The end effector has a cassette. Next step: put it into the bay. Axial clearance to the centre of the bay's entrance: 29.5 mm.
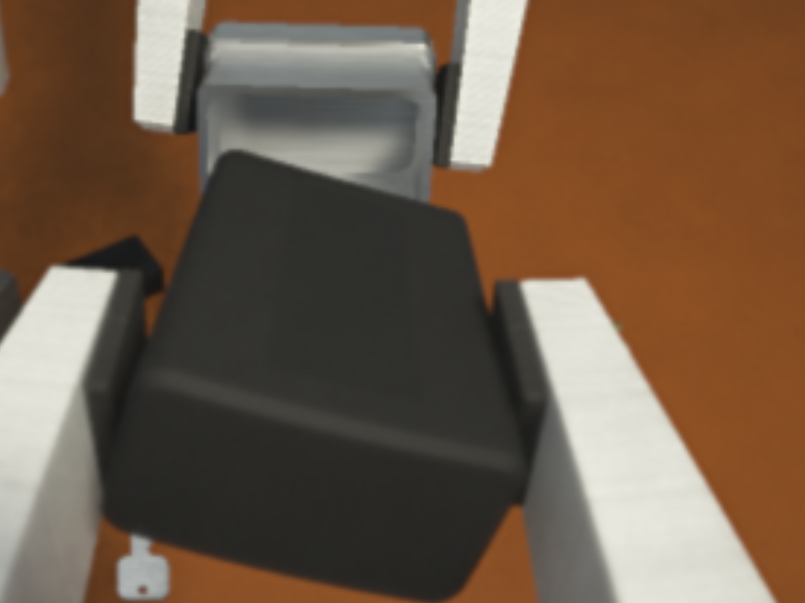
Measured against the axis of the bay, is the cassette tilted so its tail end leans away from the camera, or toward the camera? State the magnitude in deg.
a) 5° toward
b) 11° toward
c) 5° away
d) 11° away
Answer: a

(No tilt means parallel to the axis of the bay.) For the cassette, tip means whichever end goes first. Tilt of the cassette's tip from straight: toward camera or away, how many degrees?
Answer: Away, 5°

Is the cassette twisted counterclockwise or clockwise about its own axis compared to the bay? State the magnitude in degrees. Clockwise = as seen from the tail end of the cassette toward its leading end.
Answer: 15° clockwise

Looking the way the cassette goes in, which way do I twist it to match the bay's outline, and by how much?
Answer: Counterclockwise, 15°

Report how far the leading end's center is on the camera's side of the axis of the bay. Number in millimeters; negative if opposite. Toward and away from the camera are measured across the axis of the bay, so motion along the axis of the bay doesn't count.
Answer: 3.4

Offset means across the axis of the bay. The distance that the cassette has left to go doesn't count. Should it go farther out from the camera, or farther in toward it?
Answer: Farther out from the camera, 3.4 mm.

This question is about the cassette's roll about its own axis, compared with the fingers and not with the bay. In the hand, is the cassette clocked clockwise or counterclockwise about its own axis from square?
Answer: Clockwise

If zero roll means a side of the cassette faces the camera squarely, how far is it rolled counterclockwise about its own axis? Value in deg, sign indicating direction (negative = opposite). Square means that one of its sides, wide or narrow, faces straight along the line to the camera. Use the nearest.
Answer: -13

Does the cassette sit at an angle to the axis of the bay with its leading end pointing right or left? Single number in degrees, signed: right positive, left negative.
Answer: 1
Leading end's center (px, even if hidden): x=326, y=244
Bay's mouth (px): x=315, y=157
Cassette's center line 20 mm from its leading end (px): x=319, y=336
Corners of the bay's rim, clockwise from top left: x=206, y=92, x=427, y=98, x=419, y=216, x=209, y=209
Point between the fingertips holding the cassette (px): x=317, y=335
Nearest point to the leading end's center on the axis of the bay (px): x=308, y=267
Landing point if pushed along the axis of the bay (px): x=329, y=136
